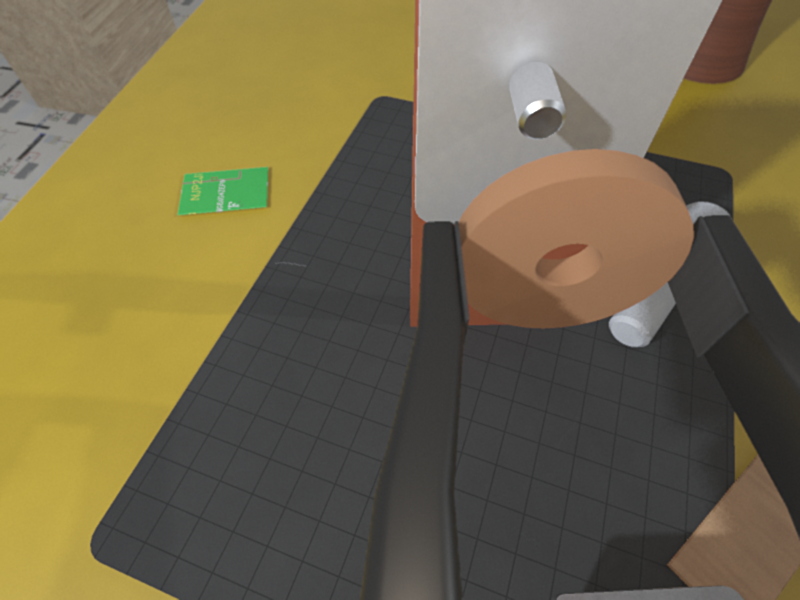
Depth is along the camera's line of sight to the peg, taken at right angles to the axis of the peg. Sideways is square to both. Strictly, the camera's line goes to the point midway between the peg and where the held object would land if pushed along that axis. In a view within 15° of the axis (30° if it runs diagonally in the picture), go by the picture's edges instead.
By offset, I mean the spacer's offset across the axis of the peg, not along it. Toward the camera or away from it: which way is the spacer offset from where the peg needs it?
Away

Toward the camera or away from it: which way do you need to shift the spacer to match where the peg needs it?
Toward

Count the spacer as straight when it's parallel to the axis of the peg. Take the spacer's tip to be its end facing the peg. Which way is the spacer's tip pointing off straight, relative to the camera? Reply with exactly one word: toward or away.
away

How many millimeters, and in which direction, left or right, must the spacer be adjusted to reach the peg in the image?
2.8 mm, right

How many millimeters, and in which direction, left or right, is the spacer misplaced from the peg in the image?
2.8 mm, left

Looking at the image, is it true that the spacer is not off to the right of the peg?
Yes
